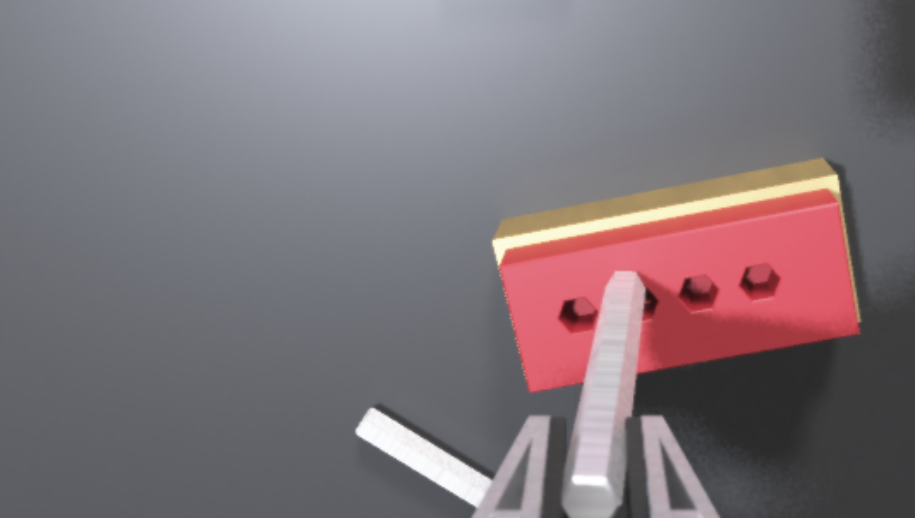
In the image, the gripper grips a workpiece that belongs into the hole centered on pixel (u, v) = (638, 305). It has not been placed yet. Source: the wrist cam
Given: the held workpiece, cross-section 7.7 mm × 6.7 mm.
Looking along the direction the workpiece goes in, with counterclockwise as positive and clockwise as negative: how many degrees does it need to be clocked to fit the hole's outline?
12°

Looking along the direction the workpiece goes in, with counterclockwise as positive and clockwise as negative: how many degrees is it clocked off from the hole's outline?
-12°

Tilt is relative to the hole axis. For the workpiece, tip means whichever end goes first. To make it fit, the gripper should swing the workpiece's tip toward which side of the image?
Left

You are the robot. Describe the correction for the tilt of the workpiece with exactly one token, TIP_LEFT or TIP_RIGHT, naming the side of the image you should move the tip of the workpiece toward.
TIP_LEFT

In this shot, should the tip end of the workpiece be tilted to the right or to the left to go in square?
It should be tilted to the left.

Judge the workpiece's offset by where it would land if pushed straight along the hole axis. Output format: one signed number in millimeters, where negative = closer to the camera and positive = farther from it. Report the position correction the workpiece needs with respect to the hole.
3.9

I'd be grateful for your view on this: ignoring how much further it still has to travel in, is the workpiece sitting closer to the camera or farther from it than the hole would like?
closer

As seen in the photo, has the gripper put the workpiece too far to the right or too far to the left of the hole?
It has put it too far to the left.

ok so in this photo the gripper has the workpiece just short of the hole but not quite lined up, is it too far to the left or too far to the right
too far to the left
